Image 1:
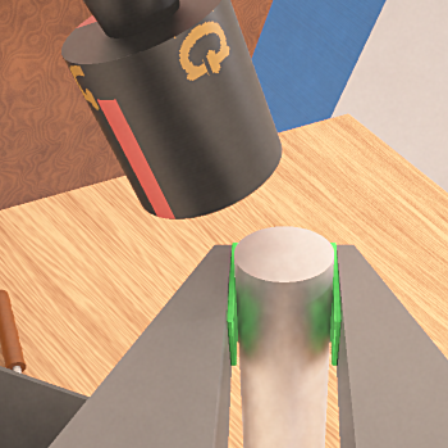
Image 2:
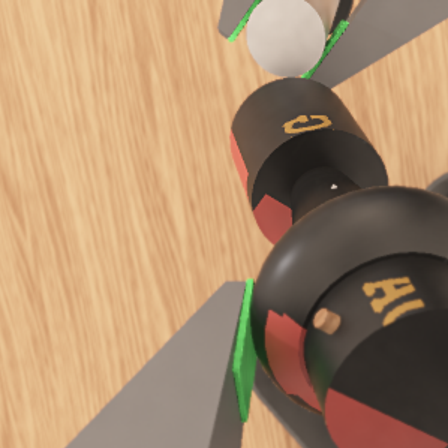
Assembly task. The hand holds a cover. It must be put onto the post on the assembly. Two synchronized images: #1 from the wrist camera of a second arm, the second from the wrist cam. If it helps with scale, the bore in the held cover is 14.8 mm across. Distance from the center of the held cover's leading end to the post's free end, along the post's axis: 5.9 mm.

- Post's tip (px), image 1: (284, 252)
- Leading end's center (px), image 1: (210, 172)
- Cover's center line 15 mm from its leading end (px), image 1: (169, 78)
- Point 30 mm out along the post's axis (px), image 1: (284, 29)
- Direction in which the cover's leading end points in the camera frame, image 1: [0.30, 0.70, 0.65]
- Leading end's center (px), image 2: (291, 138)
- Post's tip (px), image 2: (285, 36)
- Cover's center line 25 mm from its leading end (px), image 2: (324, 201)
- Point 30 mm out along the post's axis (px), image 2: (265, 74)
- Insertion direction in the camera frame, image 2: [0.00, -0.50, 0.87]
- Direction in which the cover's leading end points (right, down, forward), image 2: [-0.28, -0.58, 0.77]
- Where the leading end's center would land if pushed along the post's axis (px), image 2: (294, 129)
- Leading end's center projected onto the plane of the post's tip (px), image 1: (212, 207)
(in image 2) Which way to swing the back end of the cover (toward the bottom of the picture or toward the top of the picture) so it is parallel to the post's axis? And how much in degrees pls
7.1 degrees up
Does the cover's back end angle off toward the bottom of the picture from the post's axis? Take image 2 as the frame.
Yes
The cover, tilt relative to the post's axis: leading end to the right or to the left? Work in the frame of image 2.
Left
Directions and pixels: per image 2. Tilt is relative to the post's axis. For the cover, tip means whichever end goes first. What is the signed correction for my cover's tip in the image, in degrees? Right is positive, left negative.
16.4°
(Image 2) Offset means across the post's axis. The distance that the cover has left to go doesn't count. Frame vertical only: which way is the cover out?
Toward the bottom
